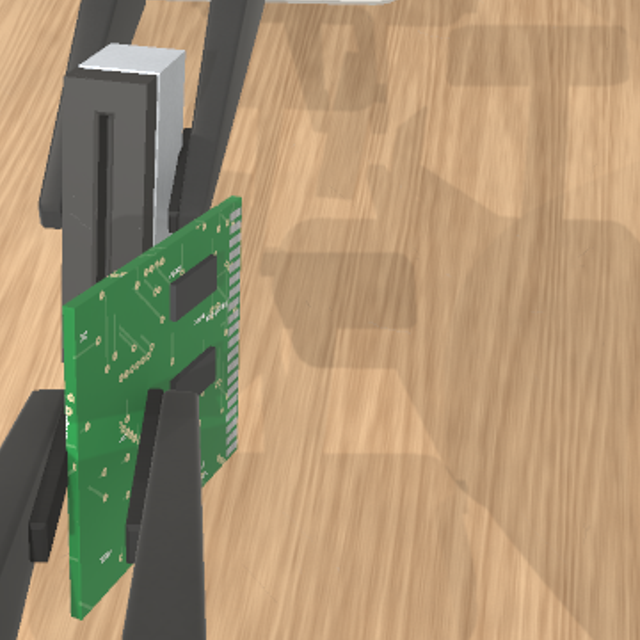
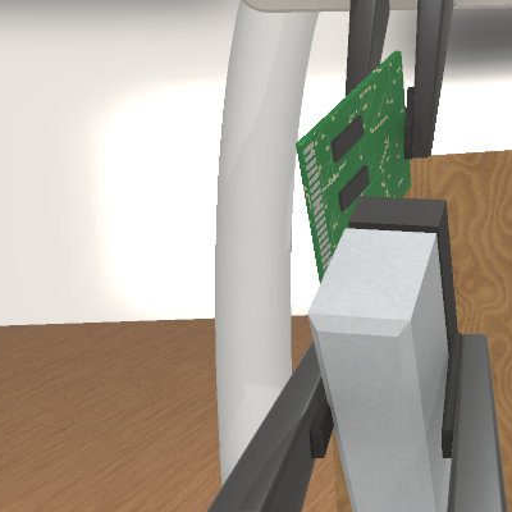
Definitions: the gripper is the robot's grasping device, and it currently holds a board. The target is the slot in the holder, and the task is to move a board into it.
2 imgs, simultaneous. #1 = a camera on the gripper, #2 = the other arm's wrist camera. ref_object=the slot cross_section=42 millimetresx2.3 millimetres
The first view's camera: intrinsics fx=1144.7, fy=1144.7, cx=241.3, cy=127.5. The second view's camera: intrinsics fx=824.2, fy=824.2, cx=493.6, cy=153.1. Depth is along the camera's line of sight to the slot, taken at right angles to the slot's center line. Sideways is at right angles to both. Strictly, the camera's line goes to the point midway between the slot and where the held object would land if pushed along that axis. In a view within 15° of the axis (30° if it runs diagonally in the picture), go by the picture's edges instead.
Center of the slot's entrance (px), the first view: (102, 229)
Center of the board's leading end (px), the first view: (235, 325)
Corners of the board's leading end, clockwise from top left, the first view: (232, 196), (242, 197), (237, 447), (228, 445)
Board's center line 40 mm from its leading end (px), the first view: (90, 453)
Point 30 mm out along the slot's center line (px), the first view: (41, 300)
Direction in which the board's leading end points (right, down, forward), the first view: [0.43, -0.23, 0.87]
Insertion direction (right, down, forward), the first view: [0.19, -0.27, 0.94]
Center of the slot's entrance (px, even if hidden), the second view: (417, 315)
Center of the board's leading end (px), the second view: (311, 223)
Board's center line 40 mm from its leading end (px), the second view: (397, 129)
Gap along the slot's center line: 26.8 mm
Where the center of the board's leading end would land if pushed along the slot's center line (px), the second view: (267, 310)
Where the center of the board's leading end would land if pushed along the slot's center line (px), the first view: (265, 257)
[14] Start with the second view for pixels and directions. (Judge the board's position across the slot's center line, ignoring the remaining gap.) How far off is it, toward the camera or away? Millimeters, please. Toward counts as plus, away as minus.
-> -13.0 mm
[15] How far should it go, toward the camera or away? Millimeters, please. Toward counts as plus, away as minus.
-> +13.0 mm
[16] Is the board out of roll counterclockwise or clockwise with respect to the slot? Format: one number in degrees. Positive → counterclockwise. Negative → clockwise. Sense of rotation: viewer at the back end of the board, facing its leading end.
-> +2
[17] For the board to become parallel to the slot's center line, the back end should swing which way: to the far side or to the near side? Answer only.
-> Far side
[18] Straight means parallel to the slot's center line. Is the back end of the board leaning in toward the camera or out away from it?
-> toward
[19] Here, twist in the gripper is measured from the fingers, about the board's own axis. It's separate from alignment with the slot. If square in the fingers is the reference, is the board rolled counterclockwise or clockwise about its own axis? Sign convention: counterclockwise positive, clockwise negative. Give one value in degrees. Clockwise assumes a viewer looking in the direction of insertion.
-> 0
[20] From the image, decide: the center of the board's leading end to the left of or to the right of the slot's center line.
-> Left
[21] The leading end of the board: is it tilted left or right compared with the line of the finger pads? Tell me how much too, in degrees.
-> Left, 25°
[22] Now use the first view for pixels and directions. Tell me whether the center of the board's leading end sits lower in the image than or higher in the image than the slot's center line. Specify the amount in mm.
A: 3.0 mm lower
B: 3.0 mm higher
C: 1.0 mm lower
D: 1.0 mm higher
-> A
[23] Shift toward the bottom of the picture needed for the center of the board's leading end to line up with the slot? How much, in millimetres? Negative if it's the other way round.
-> -3.0
